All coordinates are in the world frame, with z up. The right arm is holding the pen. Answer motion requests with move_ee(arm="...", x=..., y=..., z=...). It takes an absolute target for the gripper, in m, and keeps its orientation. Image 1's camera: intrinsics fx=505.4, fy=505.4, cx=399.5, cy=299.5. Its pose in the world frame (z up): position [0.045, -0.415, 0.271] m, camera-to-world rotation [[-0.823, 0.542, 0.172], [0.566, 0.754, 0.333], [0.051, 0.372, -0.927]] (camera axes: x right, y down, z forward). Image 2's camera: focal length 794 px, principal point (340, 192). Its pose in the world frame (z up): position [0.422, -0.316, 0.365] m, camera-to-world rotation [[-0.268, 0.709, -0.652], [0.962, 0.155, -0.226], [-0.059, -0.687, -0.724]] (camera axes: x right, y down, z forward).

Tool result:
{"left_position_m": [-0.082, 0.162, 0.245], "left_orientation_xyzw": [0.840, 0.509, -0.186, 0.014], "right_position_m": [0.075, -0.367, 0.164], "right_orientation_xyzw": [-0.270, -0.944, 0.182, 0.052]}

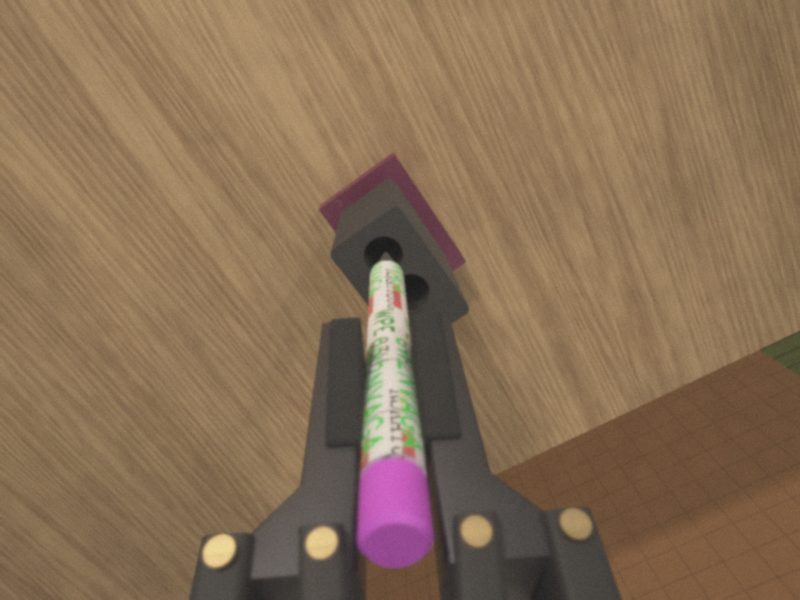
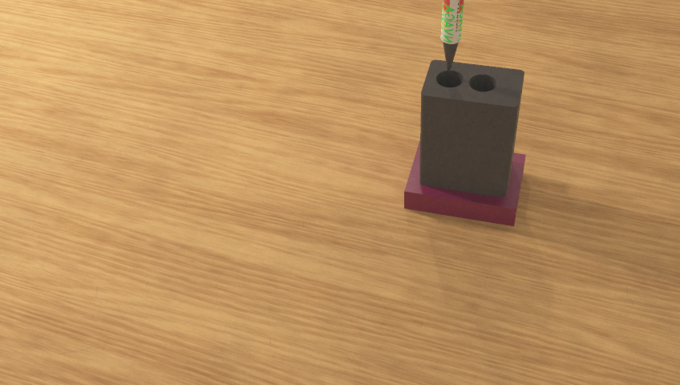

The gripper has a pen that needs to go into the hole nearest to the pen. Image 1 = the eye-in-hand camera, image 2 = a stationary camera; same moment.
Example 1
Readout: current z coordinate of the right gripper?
0.164
